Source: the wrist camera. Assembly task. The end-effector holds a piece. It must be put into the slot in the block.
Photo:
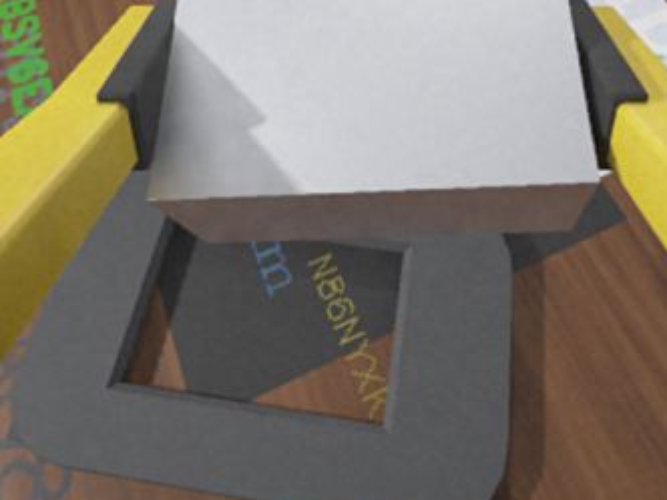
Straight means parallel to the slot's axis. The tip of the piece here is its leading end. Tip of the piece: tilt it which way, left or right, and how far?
8° to the left

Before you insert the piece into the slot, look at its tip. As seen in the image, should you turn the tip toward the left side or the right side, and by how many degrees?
The left side, 8 degrees

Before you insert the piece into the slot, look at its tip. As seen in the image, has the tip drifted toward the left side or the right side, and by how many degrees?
The right side, 8 degrees

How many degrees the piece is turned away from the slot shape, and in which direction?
8° counterclockwise

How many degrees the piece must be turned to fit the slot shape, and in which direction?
8° clockwise

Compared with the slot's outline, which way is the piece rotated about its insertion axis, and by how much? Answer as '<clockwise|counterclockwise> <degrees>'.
counterclockwise 8

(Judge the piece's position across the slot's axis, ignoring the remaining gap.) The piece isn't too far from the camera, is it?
Yes, it is.

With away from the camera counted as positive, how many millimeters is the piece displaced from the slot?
7.1 mm

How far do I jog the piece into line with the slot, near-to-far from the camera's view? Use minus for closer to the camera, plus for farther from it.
-7.1 mm

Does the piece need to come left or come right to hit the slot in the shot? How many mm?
Left, 29.5 mm

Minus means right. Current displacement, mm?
-29.5 mm

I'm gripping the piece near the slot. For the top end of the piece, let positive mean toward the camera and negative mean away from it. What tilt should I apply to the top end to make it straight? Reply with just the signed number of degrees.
-6

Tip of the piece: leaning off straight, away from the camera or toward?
Away
